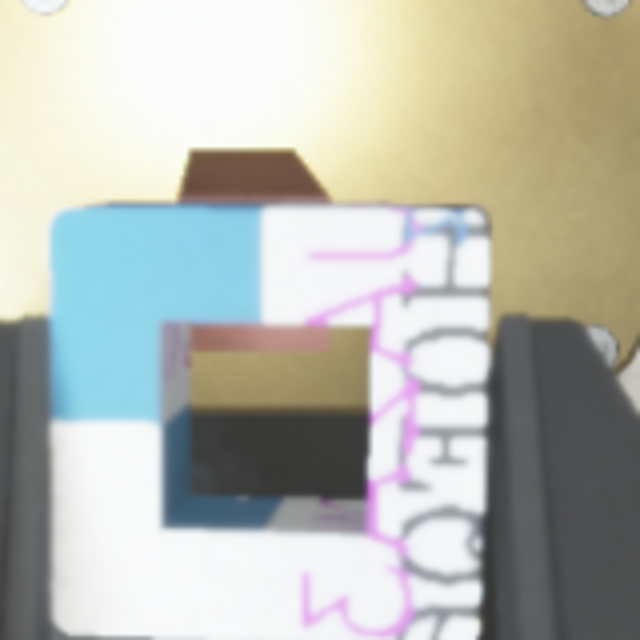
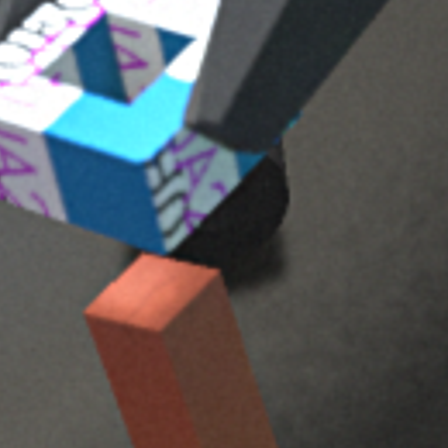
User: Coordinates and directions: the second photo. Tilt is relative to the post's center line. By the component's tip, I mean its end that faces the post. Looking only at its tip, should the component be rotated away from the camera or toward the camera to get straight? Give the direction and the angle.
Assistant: Toward the camera, 8°
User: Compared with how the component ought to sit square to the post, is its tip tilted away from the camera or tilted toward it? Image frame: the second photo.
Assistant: Away from the camera
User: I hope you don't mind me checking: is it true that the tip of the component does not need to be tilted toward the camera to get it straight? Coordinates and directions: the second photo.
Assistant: No
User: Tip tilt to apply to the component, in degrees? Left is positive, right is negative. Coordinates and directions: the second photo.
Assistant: -4°
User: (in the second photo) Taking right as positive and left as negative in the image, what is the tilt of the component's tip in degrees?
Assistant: -4°
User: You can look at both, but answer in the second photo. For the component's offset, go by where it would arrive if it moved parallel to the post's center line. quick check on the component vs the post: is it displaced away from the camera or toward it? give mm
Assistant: away from the camera, 5 mm
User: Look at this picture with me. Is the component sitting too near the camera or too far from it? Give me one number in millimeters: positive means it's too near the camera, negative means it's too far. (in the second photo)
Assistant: -5 mm
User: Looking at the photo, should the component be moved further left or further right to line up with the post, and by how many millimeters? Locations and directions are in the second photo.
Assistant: Further left, 3 mm
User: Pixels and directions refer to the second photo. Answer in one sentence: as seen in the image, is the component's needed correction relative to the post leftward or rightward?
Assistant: Its needed correction is leftward.
